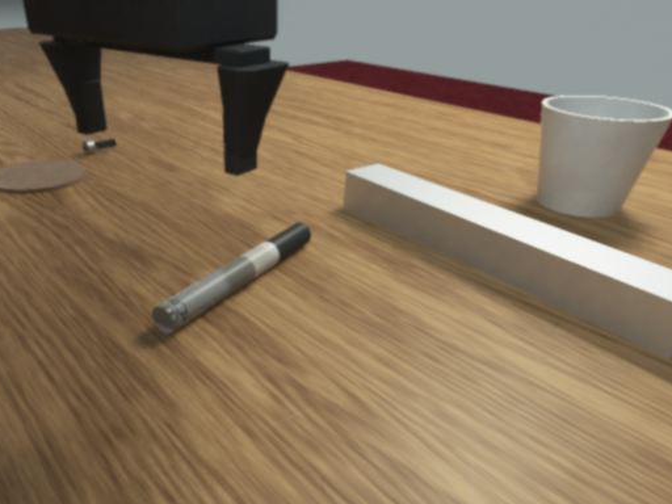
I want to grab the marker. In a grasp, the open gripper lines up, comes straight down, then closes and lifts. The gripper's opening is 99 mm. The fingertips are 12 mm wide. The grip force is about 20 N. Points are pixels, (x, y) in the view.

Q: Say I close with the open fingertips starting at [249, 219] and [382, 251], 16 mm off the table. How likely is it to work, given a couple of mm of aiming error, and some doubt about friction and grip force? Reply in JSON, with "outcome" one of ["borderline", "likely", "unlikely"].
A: {"outcome": "unlikely"}
